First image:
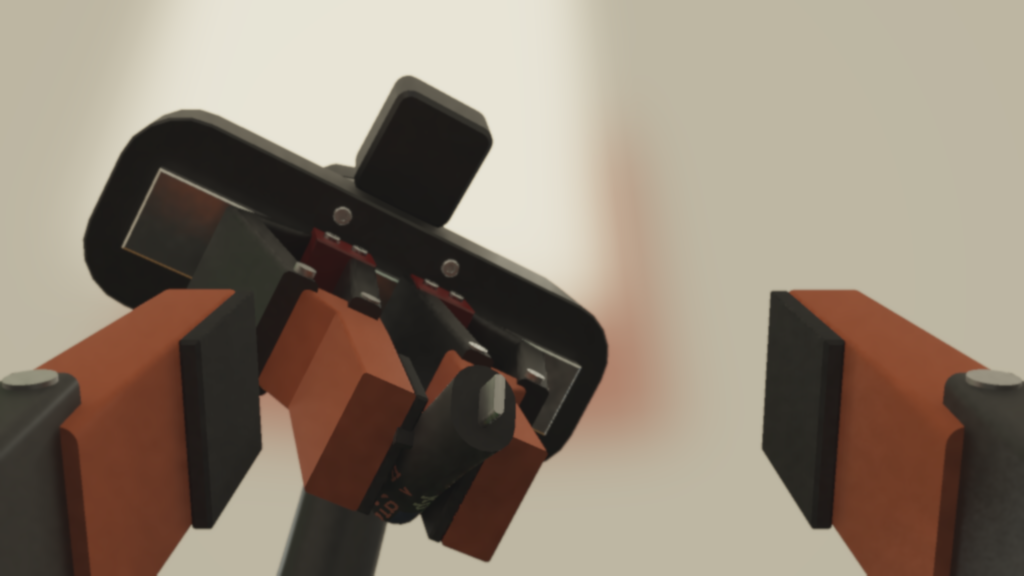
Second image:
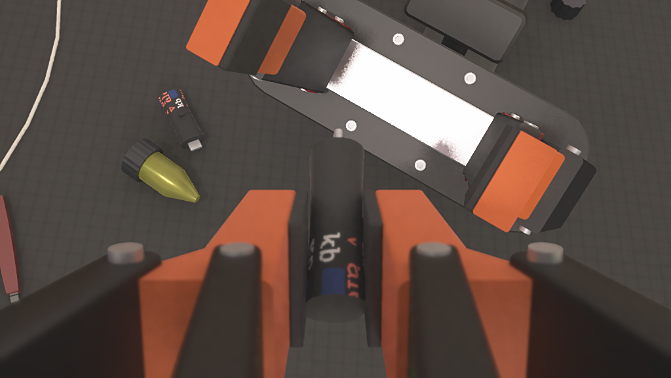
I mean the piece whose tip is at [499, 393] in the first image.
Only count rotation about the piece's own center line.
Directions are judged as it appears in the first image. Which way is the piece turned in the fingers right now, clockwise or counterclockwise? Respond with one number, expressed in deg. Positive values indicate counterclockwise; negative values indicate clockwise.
+8

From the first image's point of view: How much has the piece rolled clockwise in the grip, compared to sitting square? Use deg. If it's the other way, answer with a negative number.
-8

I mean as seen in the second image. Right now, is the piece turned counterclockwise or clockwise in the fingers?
Clockwise
